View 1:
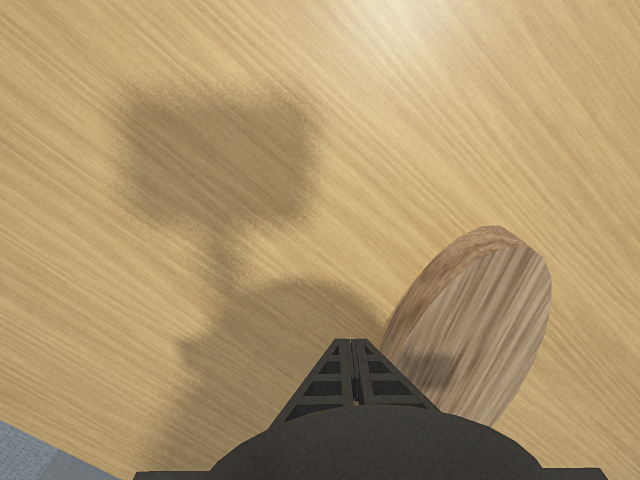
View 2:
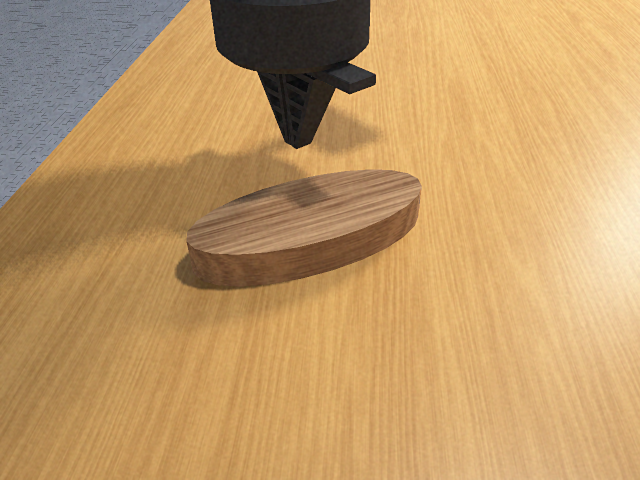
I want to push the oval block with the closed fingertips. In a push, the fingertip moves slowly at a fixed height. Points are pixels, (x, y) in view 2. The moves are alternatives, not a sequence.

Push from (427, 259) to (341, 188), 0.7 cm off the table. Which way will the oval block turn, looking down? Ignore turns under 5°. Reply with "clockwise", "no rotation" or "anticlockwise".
anticlockwise

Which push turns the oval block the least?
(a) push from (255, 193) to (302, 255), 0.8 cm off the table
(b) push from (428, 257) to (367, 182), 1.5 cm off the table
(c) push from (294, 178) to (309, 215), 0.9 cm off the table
(c)

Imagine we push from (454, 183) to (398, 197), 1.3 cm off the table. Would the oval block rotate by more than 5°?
No.
